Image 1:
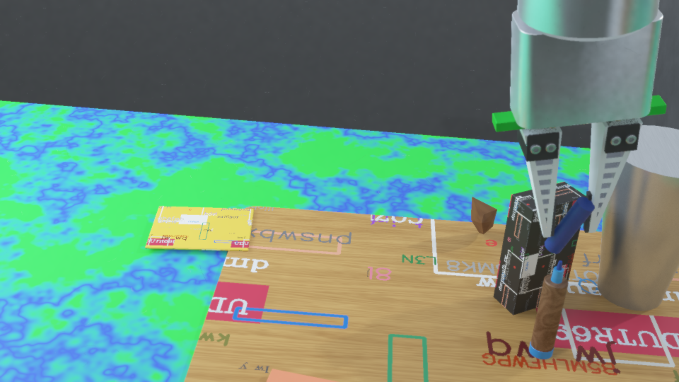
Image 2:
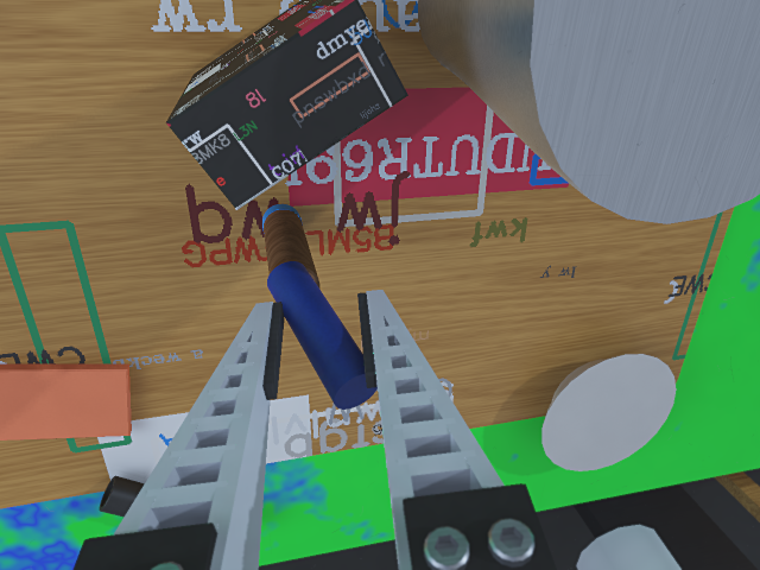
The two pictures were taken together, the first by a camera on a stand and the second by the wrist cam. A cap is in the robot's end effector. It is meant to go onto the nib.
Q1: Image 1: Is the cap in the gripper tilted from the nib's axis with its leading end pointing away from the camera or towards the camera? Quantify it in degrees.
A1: away, 10 deg
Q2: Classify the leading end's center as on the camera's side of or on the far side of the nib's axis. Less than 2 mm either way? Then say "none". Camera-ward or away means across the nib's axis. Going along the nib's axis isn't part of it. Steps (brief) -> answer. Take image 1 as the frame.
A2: Image 1: leading end at (552, 247), nib at (560, 261)
Image 2: leading end at (286, 277), nib at (301, 312)
Let g be the gap along the axis, d the offset away from image 1's camera, and s the offset to the right in image 1
s ≈ -6.4 mm
In image 1 it looks 7.4 mm out along the axis: 0.84 g + 0.54 d = 7.4
In image 2 it looks -9.6 mm out along the axis: 0.51 g - 0.79 d + 0.33 s = -9.6
Solving: g = 1.9 mm, d = 10.7 mm
Answer: far side
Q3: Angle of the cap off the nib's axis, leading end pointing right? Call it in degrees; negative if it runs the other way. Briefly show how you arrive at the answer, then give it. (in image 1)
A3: Leading end at (552, 247)
30 mm back along its center line: (577, 215)
If it were straight, that would be at (561, 204)
The difference has a component of 17.7 px right
At about 1.78 px/mm, that's 17.7 / 1.78 = 9.9 mm
Its back end leans asin(9.9 / 30) = 19° that way, so its leading end points left
Answer: -19
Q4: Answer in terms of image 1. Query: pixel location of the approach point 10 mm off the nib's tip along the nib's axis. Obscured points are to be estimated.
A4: (563, 247)
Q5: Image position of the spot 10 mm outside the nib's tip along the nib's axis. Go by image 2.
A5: (305, 331)
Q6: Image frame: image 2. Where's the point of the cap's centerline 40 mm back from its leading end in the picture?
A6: (357, 391)
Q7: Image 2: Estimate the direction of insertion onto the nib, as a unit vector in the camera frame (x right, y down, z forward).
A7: [-0.24, -0.45, 0.86]
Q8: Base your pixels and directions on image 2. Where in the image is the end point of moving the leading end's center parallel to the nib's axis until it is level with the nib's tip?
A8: (286, 274)
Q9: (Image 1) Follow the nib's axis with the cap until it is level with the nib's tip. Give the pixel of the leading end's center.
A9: (551, 249)
